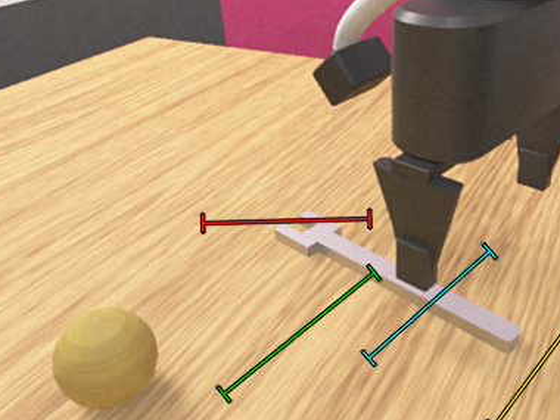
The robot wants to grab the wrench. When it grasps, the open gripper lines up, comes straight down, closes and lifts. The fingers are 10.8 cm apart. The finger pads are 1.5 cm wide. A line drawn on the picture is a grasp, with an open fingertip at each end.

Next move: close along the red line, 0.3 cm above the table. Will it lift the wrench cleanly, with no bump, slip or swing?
No.
